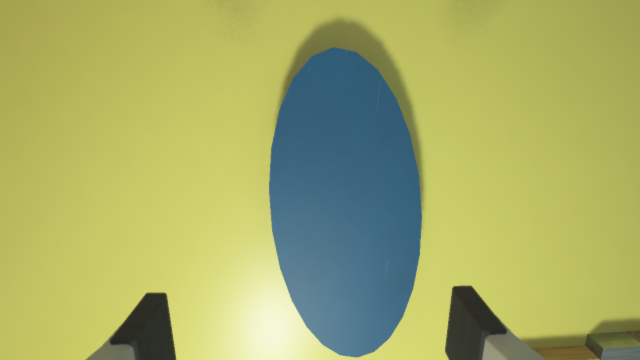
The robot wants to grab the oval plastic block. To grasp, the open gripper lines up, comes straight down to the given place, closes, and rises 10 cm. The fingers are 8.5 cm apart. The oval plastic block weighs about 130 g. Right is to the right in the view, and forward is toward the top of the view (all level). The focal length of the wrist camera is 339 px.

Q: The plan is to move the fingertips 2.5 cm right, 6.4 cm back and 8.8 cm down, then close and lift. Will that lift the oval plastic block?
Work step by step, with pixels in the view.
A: Open fingertips: (282, 314) and (420, 311)
Their height above the table: 0.8 cm
Way in: clear.
The fingers overlap it by 0.4 cm from their tips.
Width at the pads: 6.8 cm
Once gripped, the pads press on it about 20° from head-on.
Weight: about 130 g
Center of mass: (345, 219), 6.1 cm horizontally from the middle of where it's gripped
The pads can hold that.
Answer: Yes
